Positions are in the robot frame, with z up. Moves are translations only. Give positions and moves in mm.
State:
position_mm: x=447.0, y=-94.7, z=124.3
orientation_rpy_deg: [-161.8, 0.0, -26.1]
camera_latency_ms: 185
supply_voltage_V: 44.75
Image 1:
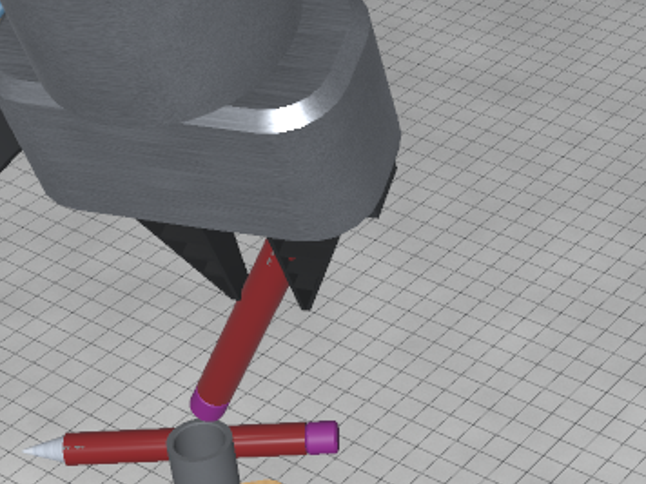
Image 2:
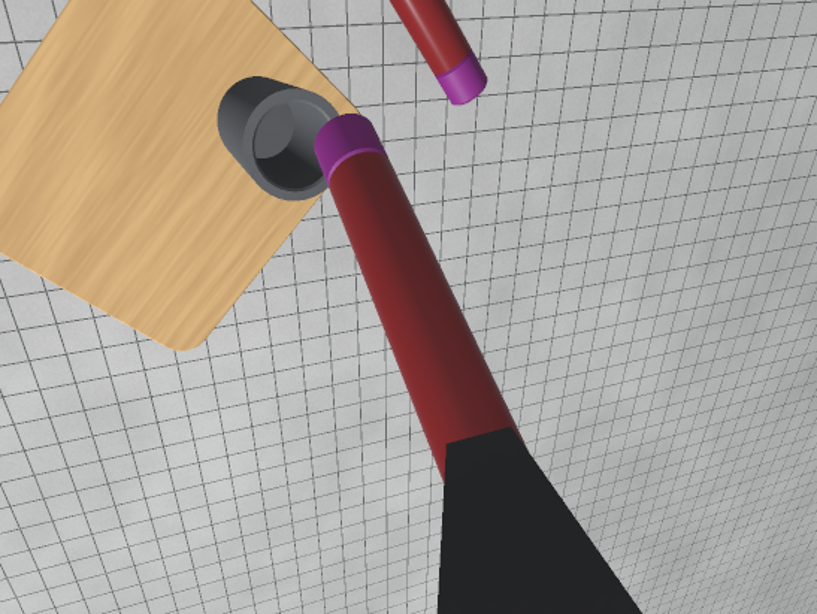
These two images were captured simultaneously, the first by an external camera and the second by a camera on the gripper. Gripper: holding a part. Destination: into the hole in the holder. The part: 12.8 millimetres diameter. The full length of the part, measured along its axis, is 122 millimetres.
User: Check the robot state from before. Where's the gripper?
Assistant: x=447.0, y=-94.7, z=124.3

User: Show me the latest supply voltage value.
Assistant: 44.75 V
